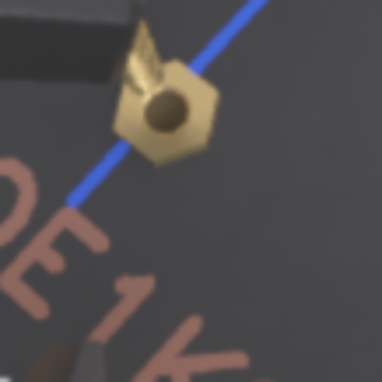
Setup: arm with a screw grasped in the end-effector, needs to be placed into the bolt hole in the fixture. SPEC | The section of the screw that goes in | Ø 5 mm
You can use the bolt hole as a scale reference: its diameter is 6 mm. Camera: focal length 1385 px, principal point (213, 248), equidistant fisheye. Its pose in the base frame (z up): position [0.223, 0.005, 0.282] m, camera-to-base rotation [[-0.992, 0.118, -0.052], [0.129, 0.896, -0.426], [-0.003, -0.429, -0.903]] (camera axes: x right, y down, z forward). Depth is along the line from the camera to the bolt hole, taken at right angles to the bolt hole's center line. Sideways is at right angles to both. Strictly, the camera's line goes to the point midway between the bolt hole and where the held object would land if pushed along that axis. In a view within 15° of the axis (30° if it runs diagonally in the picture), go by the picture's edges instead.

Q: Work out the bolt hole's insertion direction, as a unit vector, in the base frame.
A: [-0.16, -0.13, -0.98]
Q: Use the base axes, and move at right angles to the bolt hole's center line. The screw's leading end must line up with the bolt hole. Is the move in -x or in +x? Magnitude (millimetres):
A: 0 mm
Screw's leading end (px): (146, 79)
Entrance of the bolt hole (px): (165, 110)
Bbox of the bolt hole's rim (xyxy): [143, 89, 187, 131]
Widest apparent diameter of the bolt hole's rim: 46 px
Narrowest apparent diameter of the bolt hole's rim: 41 px
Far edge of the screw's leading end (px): (139, 63)
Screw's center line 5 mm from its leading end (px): (139, 63)
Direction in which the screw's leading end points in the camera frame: [0.13, 0.28, 0.95]
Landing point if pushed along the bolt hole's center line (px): (162, 112)
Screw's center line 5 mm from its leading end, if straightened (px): (138, 63)
